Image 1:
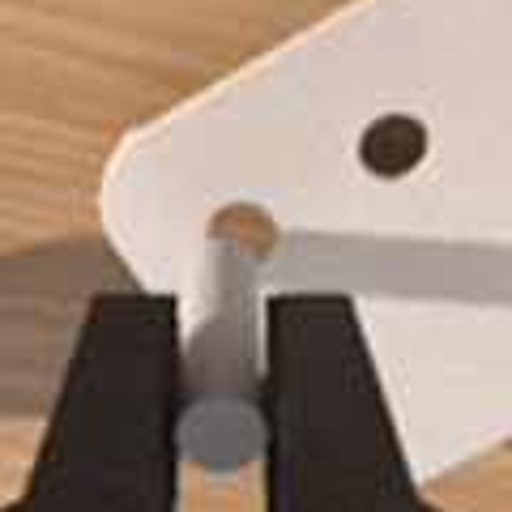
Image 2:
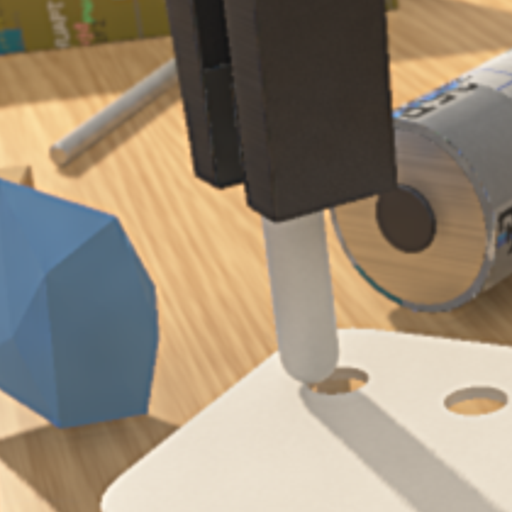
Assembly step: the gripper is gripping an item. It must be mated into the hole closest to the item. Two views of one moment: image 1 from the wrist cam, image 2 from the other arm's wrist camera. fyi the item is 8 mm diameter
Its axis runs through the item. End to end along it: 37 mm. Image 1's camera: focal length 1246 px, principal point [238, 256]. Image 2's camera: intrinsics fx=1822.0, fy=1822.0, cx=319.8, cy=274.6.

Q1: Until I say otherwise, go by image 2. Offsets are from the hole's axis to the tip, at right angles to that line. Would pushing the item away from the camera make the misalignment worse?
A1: Yes
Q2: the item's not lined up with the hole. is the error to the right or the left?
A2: to the left
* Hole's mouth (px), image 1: [241, 234]
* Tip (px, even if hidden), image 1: [222, 255]
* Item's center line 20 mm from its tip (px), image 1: [222, 340]
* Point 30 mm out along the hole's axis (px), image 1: [244, 367]
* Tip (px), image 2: [312, 380]
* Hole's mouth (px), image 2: [338, 380]
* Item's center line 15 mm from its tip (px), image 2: [299, 274]
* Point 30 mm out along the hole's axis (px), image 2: [312, 163]
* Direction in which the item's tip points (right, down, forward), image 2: [0.11, 0.92, 0.37]
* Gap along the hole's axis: 0.1 mm
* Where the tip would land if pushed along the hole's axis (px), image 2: [312, 381]
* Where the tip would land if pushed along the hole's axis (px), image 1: [223, 255]
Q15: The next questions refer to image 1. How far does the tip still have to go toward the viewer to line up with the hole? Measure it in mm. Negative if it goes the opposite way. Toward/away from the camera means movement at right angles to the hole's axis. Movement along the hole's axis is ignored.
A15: 2.6
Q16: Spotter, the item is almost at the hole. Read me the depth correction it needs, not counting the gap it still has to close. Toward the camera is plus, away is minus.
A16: +2.6 mm
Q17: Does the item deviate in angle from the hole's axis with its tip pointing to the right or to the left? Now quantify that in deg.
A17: 0°
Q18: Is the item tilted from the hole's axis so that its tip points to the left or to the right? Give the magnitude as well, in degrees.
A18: 0°
